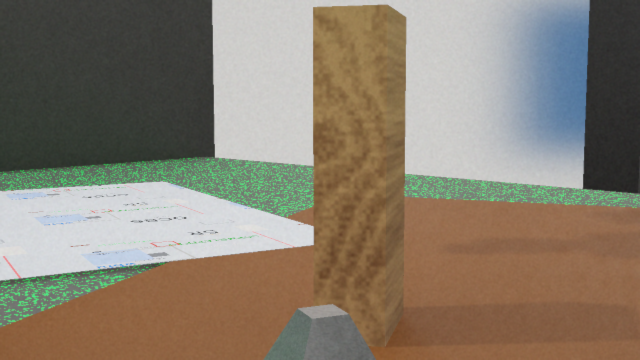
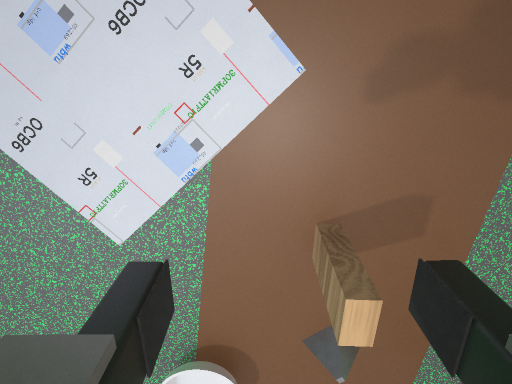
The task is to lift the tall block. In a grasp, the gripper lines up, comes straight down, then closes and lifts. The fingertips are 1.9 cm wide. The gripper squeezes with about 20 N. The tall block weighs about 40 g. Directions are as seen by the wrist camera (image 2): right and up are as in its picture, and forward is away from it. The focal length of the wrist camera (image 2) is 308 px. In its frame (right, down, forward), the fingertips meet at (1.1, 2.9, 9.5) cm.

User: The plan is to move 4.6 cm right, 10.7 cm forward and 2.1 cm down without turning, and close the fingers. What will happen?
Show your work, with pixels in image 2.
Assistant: Open fingertips: (287, 268) and (400, 267)
Their height above the table: 6.3 cm
Way in: clear.
The fingers overlap it by 3.2 cm from their tips.
Width at the pads: 2.0 cm
Once gripped, the pads press on it head-on.
Weight: about 40 g
Center of mass: (339, 274), 1.4 cm horizontally from the middle of where it's gripped
The pads can hold that.
Answer: It's held firmly, and lifts cleanly.
